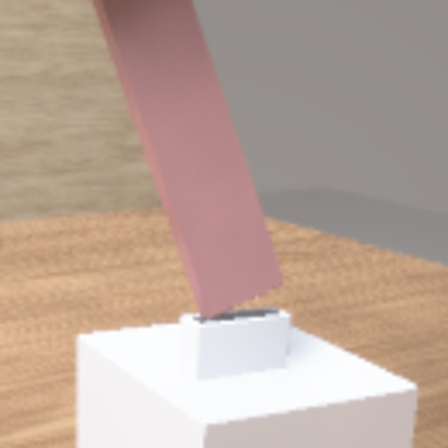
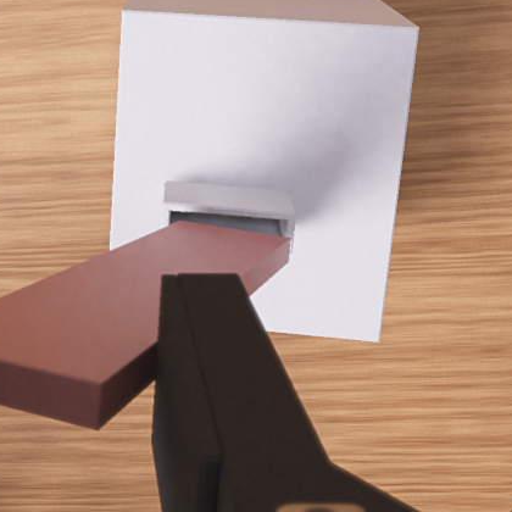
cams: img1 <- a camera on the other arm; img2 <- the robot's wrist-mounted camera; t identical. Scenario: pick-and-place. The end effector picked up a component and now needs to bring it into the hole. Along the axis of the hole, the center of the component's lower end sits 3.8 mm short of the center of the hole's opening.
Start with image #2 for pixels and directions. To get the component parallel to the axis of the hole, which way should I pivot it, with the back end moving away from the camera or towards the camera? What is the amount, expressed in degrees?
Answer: away, 14.5°

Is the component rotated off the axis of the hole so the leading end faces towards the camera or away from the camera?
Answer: away

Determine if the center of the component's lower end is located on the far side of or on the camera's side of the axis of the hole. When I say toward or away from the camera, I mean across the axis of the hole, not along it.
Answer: far side

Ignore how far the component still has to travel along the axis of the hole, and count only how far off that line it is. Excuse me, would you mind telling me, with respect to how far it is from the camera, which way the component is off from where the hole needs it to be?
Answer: Too far from the camera

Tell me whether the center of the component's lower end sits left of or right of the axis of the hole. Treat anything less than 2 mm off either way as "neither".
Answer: neither

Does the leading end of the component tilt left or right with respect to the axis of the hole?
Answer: right

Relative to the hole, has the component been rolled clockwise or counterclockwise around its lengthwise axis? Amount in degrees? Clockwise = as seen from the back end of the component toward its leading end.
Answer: counterclockwise, 0.7°

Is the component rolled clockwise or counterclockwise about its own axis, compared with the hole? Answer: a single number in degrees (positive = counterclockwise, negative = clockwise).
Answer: 0.7
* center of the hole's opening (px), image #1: (236, 315)
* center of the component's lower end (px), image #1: (243, 300)
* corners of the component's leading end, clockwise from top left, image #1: (200, 317), (275, 283), (285, 284), (210, 319)
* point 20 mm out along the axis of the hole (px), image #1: (241, 234)
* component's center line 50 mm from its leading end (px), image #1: (178, 104)
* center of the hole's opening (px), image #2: (227, 229)
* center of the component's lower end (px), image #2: (233, 240)
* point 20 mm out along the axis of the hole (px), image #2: (230, 270)
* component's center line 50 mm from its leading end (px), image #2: (151, 290)
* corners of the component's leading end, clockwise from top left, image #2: (180, 220), (291, 237), (289, 262), (178, 243)
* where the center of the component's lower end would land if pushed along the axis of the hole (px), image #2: (232, 233)
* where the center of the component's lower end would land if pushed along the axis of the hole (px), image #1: (242, 315)
